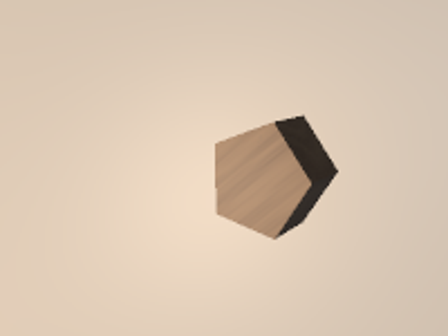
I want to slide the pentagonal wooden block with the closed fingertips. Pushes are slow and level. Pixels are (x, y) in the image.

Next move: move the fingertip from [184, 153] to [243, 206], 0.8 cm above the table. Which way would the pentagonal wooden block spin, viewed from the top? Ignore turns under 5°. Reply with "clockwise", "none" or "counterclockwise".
counterclockwise
